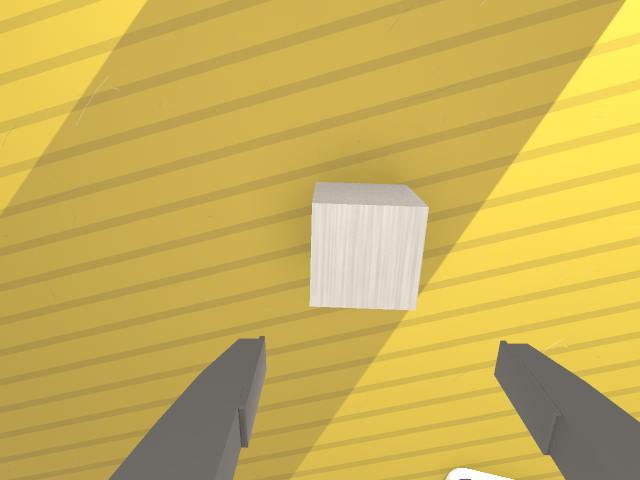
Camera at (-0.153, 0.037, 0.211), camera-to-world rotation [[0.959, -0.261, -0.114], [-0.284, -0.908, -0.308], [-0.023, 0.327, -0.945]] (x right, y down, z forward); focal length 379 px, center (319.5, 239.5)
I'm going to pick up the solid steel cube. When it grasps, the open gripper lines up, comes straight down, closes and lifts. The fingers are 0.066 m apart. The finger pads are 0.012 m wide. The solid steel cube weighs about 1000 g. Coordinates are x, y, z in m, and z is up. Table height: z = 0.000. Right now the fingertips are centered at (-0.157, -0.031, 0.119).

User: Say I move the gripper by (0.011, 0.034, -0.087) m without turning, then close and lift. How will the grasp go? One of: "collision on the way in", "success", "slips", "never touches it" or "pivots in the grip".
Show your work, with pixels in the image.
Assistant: Open fingertips: (293, 177) and (433, 178)
Their height above the table: 0.031 m
Way in: clear.
Between the pads: nothing. They close 0.002 m to the side of it.
Answer: never touches it

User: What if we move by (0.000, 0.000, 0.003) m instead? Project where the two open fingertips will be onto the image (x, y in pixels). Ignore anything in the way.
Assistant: (264, 360) and (501, 365)

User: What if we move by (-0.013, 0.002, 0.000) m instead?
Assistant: (220, 356) and (449, 361)

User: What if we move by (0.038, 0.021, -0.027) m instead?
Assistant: (368, 224) and (571, 227)

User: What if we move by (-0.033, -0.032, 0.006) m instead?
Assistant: (197, 471) and (410, 476)

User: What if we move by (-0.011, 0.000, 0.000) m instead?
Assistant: (229, 361) and (456, 366)

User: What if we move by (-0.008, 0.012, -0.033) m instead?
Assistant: (249, 276) and (432, 279)

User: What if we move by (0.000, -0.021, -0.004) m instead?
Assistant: (289, 400) and (499, 405)
